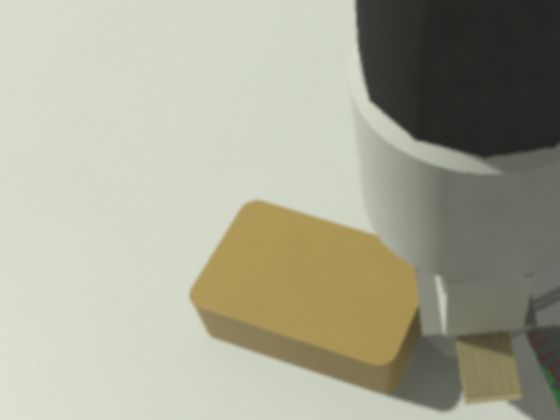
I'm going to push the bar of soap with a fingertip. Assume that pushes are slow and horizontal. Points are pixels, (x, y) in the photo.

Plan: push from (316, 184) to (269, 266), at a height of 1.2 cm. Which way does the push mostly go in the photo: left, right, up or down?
down

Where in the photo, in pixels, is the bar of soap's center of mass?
(318, 294)

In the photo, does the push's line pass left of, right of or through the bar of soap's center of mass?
Left of it

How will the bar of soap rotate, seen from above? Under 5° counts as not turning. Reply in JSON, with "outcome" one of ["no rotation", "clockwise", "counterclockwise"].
{"outcome": "counterclockwise"}
